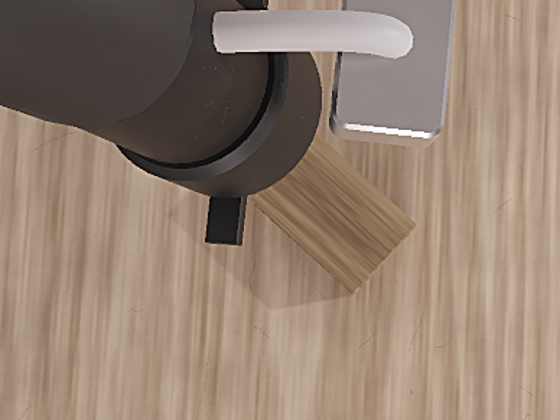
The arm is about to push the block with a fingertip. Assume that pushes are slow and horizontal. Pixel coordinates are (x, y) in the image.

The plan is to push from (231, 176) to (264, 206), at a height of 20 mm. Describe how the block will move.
It slides, and turns counterclockwise by about 10° (seen from above).
